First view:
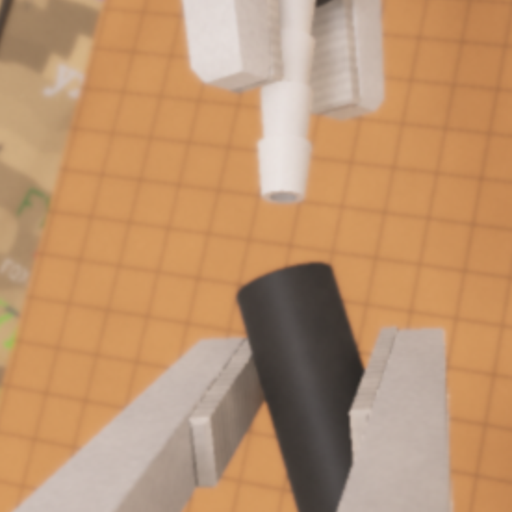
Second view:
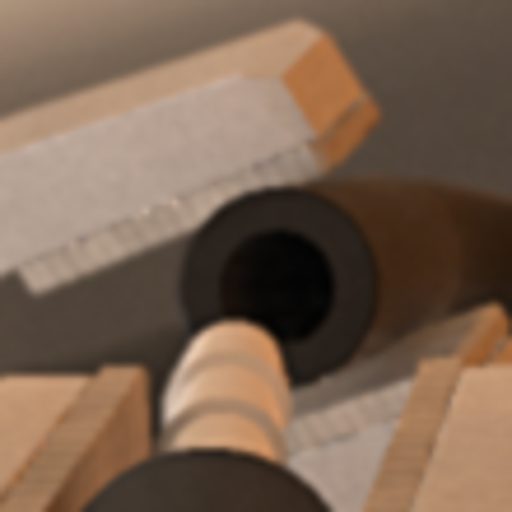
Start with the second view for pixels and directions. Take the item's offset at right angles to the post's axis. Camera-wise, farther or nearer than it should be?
Nearer
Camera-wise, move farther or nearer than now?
Farther
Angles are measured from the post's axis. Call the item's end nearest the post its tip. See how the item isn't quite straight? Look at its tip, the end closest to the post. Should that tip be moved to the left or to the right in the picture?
Right
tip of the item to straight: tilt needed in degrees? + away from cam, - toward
+13°
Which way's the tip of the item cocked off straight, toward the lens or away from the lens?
Toward
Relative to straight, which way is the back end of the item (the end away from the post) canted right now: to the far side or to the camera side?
Far side
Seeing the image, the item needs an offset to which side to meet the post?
The left
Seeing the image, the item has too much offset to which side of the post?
The right
